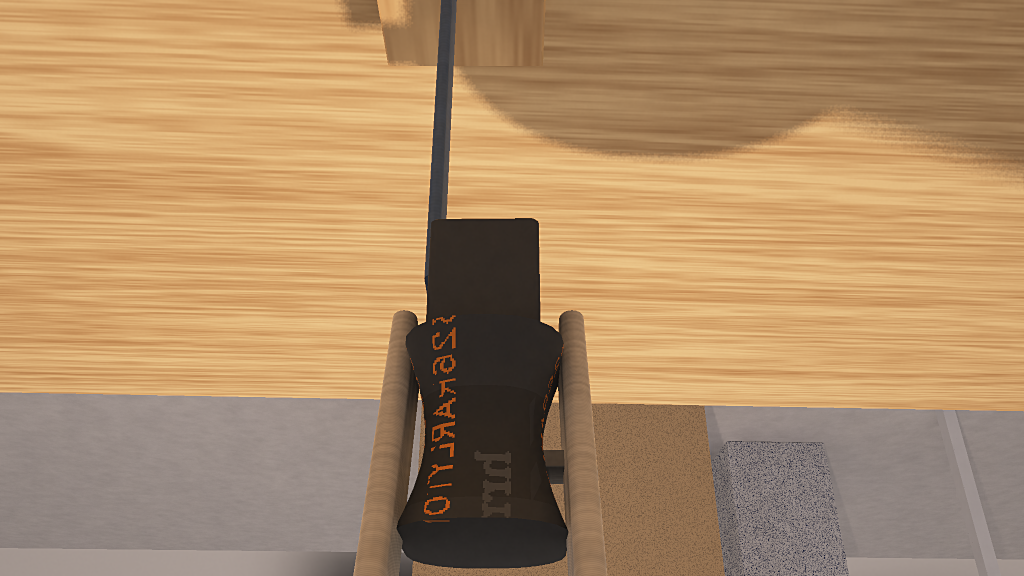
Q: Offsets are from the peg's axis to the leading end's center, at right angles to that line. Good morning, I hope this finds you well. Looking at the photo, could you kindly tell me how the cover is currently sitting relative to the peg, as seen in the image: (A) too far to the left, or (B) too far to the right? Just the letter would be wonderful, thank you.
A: B

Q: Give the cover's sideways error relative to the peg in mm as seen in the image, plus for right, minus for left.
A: +7.1 mm

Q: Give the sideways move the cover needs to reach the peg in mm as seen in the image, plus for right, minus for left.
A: -7.1 mm

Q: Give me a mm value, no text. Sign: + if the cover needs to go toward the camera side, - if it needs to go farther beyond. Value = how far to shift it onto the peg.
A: -9.8

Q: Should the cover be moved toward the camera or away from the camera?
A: away from the camera

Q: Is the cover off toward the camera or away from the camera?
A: toward the camera

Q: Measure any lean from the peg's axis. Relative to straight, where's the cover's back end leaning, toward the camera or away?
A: It's leaning away from the camera.

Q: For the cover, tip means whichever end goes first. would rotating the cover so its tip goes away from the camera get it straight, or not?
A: yes
